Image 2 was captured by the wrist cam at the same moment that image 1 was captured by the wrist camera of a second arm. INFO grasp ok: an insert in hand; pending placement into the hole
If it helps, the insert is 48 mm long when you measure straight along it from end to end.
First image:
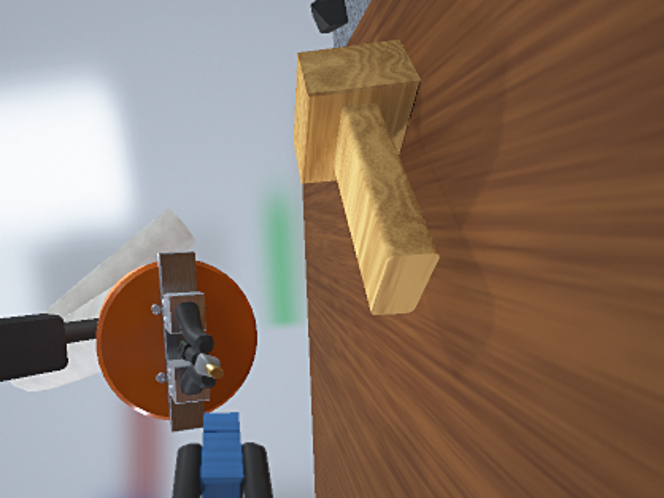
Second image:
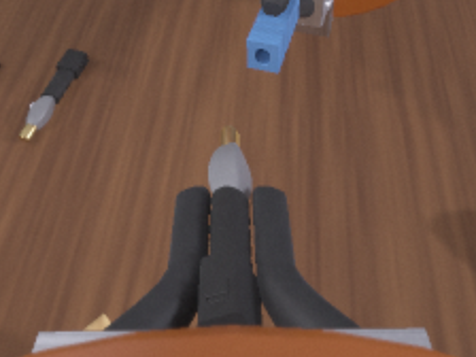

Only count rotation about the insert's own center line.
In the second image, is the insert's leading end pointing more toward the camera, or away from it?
away
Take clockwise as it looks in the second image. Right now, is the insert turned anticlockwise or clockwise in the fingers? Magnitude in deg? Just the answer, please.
anticlockwise, 22°
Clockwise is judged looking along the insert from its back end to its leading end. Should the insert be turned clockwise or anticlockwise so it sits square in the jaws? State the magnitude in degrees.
clockwise, 22°
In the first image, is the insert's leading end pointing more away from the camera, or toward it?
toward
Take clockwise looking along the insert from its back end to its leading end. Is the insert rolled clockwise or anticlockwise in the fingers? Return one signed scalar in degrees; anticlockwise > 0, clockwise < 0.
22
